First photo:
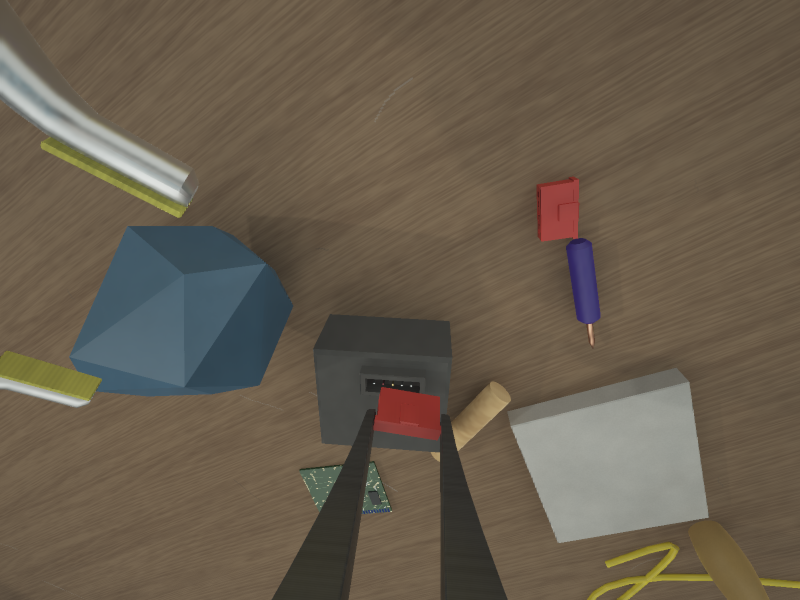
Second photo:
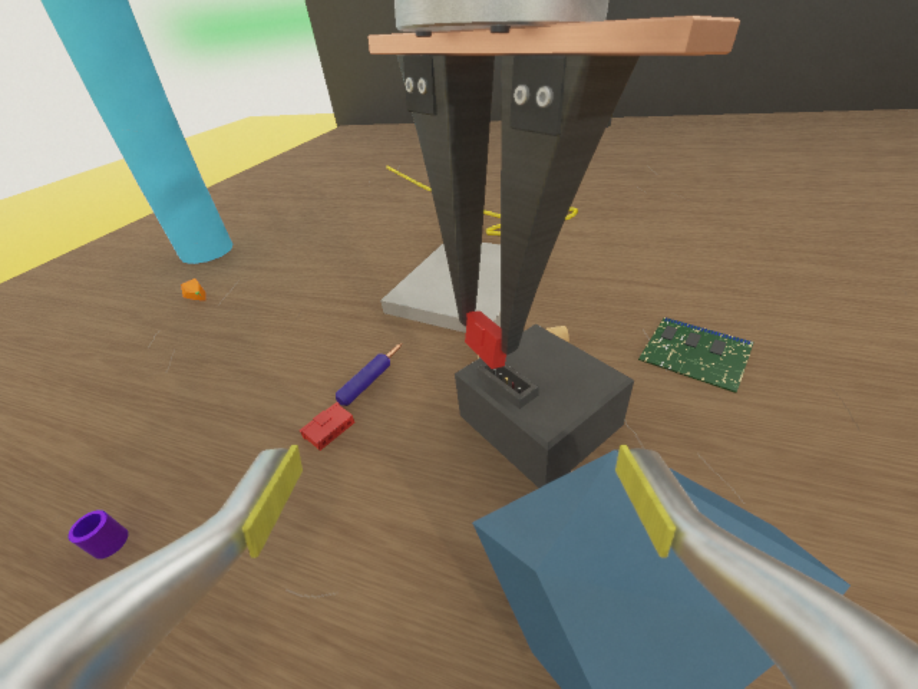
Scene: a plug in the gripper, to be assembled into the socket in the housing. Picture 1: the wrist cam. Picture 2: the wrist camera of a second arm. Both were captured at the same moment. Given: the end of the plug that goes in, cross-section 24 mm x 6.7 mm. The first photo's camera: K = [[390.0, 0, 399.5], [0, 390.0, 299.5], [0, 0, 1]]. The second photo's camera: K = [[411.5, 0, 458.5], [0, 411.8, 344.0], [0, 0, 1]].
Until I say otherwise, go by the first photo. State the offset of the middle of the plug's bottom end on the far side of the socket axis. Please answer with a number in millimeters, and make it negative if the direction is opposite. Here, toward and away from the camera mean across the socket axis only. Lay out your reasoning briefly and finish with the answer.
The first photo: leading end at [409, 396], socket at [392, 386]
The second photo: leading end at [483, 354], socket at [506, 376]
Let g be the gap along the axis, d the offset away from the first photo's camera, and s the offset to the right in the first photo
s ≈ 7.6 mm
In the first photo it looks 2.6 mm out along the axis: 0.64 g + 0.77 d - 0.03 s = 2.6
In the second photo it looks -10.1 mm across the axis (right is positive): 0.78 d - 0.62 s = -10.1
Solving: g = 12.7 mm, d = -6.9 mm
Final answer: -6.9
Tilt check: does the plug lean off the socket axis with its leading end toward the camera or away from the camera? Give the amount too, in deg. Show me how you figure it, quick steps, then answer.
If it were straight, the plug would be seen about 41° from end-on
It's seen about 54° from end-on
Its tail end leans 54 - 41 = 13° away from the camera, so its leading end points toward the camera
Final answer: Toward, 13°
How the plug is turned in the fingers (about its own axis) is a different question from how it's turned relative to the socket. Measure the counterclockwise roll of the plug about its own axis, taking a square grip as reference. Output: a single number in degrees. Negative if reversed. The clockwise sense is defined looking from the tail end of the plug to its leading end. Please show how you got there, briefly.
Across its leading end, its midline runs from [380, 391] to [437, 400]
Square in the fingers, that would run from [380, 394] to [438, 398]
So it's rolled about 10° clockwise
Final answer: -10
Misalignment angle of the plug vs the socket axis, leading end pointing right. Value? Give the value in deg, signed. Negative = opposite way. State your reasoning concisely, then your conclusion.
Leading end at [409, 396]
10 mm back along its center line: [407, 417]
If it were straight, that would be at [407, 413]
The difference has a component of 0.6 px right
At about 2.58 px/mm, that's 0.6 / 2.58 = 0.2 mm
Its tail end leans asin(0.2 / 10) = 1° that way, so its leading end points left
Final answer: -1
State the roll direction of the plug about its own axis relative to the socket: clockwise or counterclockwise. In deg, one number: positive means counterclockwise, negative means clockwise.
-10
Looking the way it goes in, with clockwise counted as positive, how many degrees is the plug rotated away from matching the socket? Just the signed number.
+10
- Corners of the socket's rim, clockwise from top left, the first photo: [364, 378], [420, 382], [419, 395], [365, 391]
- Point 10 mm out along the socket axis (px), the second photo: [506, 360]
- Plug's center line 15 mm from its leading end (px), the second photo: [487, 325]
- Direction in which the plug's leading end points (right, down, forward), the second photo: [-0.08, 0.85, 0.51]
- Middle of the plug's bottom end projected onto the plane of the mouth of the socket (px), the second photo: [485, 374]
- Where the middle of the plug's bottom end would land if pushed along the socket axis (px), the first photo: [410, 376]
